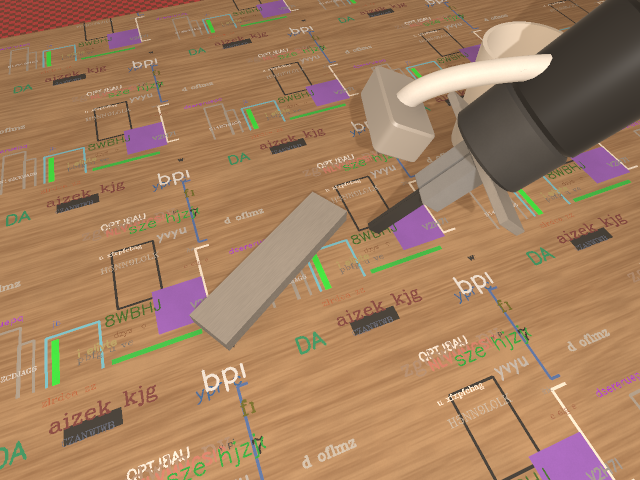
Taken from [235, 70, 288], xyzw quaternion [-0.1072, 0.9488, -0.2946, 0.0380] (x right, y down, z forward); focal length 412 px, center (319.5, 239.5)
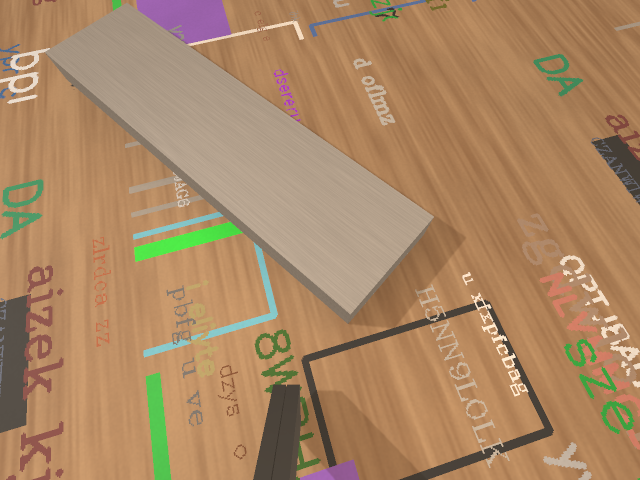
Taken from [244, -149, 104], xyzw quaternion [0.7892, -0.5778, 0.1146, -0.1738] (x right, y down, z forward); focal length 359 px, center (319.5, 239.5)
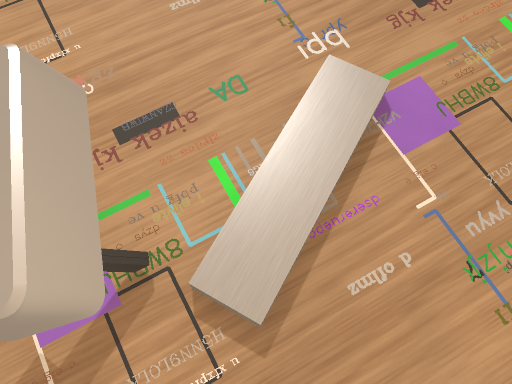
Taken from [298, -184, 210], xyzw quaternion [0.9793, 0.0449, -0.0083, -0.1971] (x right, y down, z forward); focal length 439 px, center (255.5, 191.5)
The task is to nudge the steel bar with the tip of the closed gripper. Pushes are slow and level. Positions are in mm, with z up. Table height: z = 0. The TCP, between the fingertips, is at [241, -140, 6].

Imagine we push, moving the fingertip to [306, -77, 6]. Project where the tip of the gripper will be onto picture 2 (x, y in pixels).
[181, 141]

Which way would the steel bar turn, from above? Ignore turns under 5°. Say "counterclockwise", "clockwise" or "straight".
straight
